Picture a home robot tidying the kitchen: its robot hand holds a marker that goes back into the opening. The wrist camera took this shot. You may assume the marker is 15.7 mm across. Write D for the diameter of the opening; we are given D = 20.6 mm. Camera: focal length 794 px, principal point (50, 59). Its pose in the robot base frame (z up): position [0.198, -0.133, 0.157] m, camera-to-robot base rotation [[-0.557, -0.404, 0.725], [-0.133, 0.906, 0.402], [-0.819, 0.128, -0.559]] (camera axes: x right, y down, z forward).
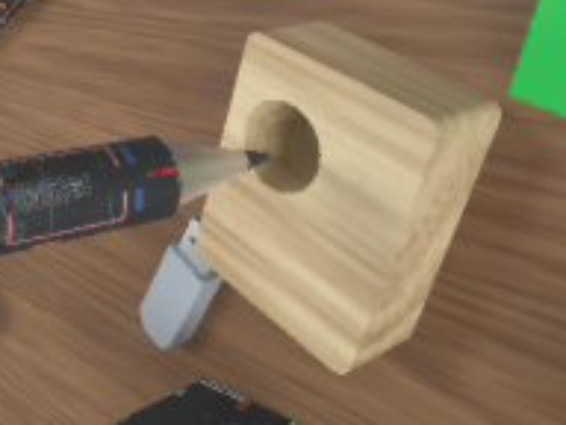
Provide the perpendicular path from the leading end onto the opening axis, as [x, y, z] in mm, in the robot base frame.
[4.8, 2.9, 0.0]
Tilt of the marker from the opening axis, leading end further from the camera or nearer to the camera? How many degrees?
6.8° nearer
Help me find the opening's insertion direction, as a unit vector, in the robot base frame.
[0.00, 0.00, -1.00]
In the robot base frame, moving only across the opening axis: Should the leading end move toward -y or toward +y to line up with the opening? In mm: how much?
2.9 mm +y
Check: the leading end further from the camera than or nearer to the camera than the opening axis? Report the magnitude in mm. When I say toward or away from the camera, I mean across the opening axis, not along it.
5.5 mm nearer
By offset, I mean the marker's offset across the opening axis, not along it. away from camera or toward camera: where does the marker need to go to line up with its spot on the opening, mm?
away from camera, 5.5 mm
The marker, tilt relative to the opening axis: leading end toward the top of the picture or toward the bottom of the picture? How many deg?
4.2° down
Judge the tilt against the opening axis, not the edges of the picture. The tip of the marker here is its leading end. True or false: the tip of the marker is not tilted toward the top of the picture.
True
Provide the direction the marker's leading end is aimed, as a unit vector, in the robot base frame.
[-0.14, -0.02, -0.99]
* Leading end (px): (266, 156)
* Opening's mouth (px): (280, 146)
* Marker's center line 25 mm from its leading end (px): (164, 175)
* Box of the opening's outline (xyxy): [243, 99, 320, 193]
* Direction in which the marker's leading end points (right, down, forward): [0.89, -0.09, 0.44]
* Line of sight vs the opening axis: 41.7°
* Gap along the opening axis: 10.9 mm
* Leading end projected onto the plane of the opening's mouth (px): (301, 146)
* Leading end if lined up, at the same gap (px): (245, 156)
